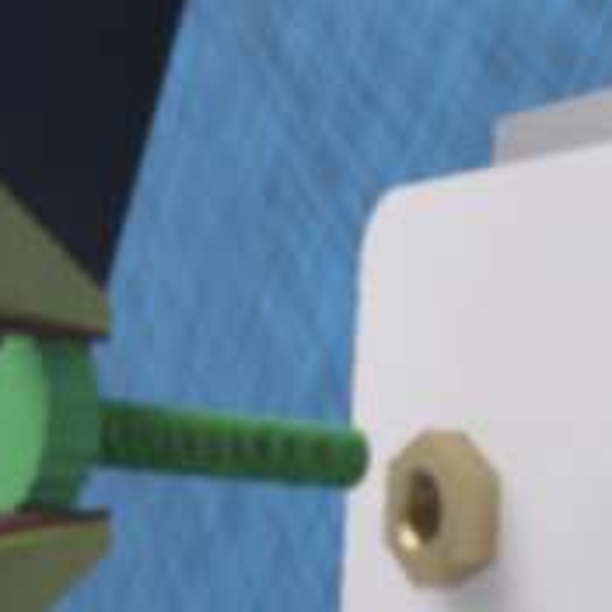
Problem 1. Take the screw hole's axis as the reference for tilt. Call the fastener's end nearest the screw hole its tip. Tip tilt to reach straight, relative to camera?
10° toward the camera.
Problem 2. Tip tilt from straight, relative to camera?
10° away from the camera.
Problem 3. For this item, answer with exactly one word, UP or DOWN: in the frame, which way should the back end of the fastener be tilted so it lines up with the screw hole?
DOWN
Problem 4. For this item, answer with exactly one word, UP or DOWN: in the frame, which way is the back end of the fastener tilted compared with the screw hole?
UP
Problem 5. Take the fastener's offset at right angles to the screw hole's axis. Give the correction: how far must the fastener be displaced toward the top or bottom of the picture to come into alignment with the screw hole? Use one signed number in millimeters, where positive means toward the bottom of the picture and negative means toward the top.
+6.0 mm
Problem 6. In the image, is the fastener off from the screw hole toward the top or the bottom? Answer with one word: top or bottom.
top
